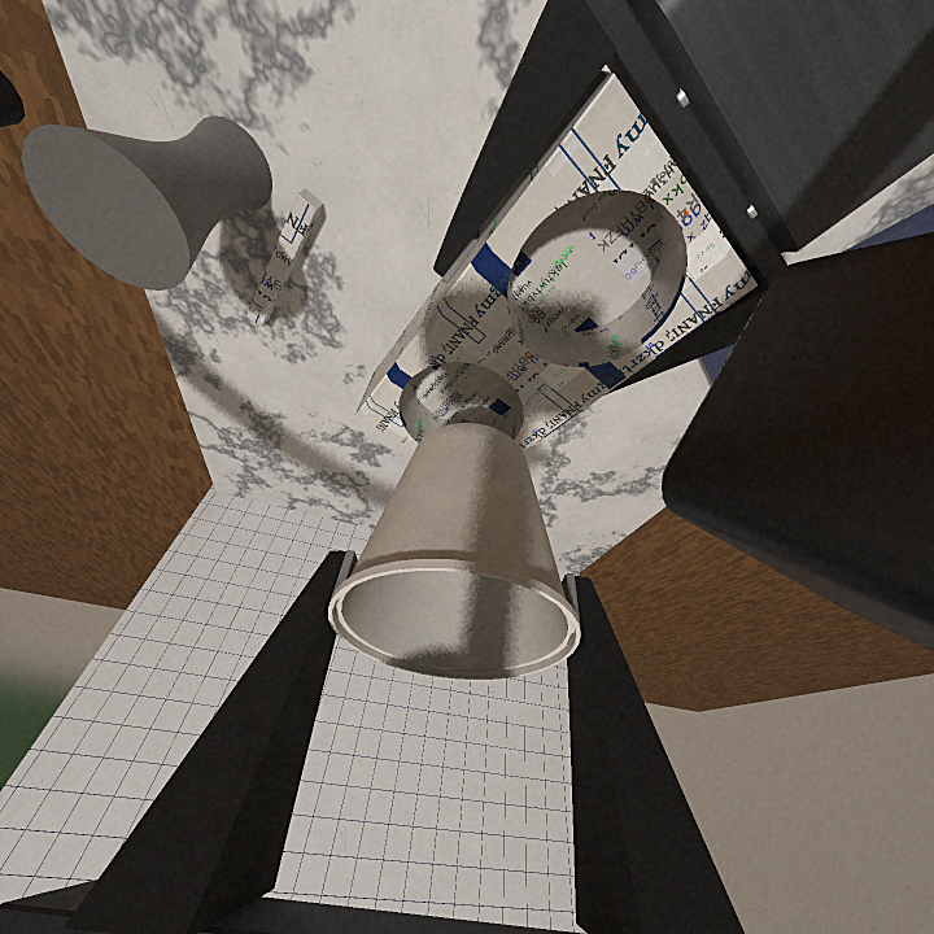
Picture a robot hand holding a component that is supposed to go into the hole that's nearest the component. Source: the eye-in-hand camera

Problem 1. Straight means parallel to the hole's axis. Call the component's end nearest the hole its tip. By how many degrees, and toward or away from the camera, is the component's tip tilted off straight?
5 degrees, away from the camera.
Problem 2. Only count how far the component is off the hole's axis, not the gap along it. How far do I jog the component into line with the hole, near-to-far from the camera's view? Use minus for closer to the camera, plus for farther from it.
-3 mm
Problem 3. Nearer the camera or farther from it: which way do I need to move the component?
Nearer the camera.
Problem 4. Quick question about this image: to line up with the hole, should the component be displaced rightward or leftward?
It should be displaced leftward.
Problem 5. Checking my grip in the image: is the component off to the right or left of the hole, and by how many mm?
Right, 6 mm
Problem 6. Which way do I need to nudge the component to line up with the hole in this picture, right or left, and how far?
Left, 6 mm
